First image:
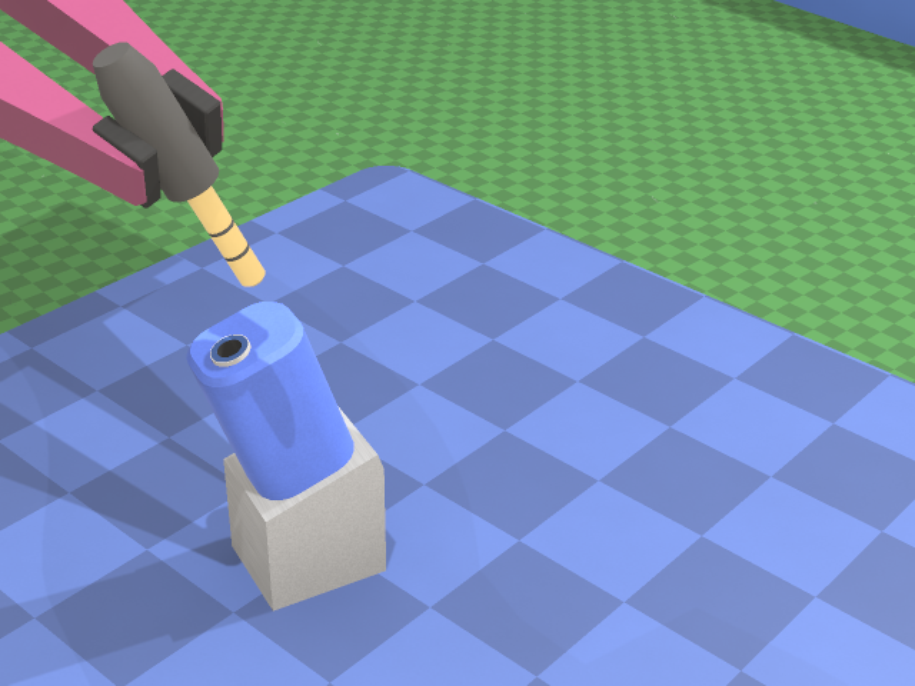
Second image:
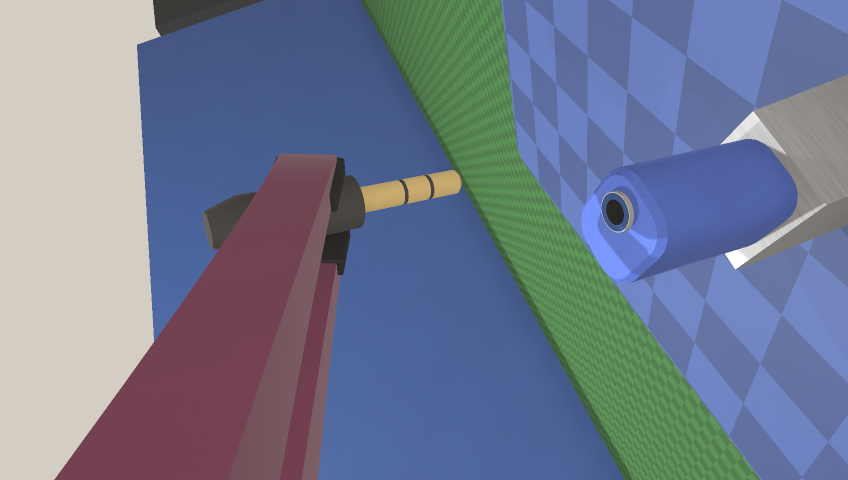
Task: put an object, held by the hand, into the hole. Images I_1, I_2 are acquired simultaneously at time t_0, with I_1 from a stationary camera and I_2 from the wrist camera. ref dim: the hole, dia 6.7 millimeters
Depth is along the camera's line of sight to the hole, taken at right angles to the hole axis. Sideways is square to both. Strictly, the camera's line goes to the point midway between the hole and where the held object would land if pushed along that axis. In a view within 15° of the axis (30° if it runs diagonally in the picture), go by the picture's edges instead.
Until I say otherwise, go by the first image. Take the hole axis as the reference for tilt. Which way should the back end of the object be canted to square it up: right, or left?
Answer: It should be canted right.
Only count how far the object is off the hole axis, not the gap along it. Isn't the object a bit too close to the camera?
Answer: Yes
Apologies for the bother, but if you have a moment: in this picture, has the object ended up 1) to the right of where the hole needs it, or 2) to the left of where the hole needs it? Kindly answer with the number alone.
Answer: 1
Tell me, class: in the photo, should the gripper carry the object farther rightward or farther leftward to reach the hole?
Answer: It should carry it farther leftward.
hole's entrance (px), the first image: (229, 348)
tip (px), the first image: (254, 280)
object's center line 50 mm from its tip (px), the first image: (146, 110)
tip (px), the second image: (457, 181)
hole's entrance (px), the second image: (614, 212)
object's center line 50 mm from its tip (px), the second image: (273, 217)
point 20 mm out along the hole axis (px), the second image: (549, 229)
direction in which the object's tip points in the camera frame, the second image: [0.87, -0.21, 0.45]
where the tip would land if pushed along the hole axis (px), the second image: (557, 160)
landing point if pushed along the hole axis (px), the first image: (299, 377)
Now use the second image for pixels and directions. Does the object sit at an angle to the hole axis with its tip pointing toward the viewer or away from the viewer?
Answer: away
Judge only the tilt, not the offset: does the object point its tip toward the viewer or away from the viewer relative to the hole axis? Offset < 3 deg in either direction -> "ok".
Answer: away
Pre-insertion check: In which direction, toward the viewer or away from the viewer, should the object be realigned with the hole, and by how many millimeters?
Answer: Toward the viewer, 19.8 mm
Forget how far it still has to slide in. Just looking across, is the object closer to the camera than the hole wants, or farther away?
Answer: farther away
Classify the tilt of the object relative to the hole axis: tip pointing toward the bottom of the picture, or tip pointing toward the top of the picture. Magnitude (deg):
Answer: down, 0.1 deg
